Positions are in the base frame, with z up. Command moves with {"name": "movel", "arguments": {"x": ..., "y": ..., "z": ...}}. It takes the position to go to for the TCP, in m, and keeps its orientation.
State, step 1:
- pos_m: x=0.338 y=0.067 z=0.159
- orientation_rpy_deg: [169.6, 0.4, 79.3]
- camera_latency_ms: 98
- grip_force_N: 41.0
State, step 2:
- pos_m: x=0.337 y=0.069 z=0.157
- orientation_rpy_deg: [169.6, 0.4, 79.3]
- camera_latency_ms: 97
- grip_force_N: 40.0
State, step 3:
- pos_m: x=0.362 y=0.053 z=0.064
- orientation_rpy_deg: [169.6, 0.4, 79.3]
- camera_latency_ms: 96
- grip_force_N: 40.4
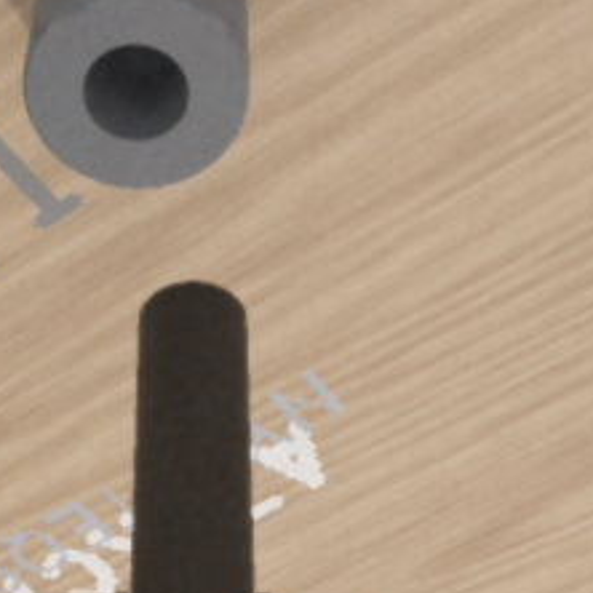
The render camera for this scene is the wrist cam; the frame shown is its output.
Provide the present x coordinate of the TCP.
0.362

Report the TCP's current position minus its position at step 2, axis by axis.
x=0.025 y=-0.016 z=-0.093

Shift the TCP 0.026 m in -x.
{"name": "movel", "arguments": {"x": 0.336, "y": 0.053, "z": 0.064}}

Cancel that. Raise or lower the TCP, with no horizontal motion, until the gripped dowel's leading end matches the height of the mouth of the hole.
{"name": "movel", "arguments": {"x": 0.362, "y": 0.053, "z": 0.044}}
